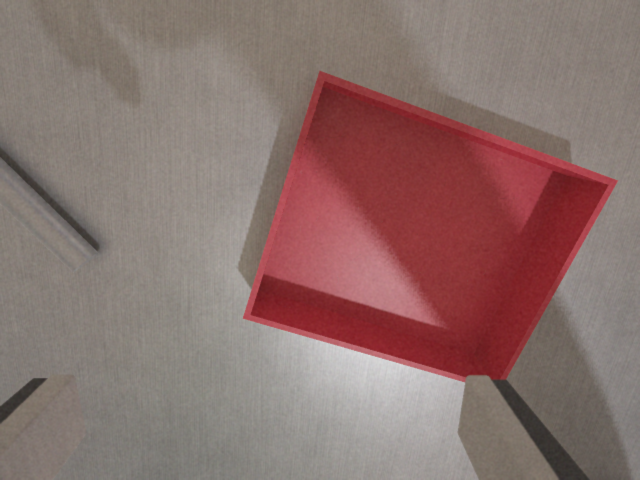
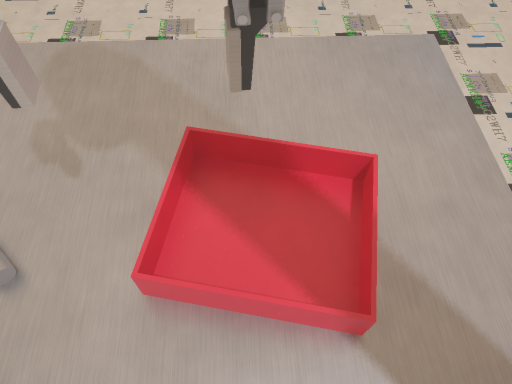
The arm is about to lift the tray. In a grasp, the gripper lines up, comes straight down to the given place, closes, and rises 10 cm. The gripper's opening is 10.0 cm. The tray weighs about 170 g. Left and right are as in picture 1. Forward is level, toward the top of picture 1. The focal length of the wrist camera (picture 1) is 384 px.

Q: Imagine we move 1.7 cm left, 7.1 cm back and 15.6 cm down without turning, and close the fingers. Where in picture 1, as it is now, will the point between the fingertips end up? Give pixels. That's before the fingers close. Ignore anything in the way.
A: (275, 331)

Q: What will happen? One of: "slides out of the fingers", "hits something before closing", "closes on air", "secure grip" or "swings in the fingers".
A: hits something before closing

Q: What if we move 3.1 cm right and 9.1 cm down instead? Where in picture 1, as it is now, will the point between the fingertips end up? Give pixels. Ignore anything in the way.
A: (355, 273)

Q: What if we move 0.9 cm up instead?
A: (269, 432)

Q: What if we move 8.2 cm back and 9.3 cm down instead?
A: (295, 407)

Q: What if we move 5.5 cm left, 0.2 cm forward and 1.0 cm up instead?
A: (36, 428)

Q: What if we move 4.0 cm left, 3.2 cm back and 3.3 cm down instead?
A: (176, 415)
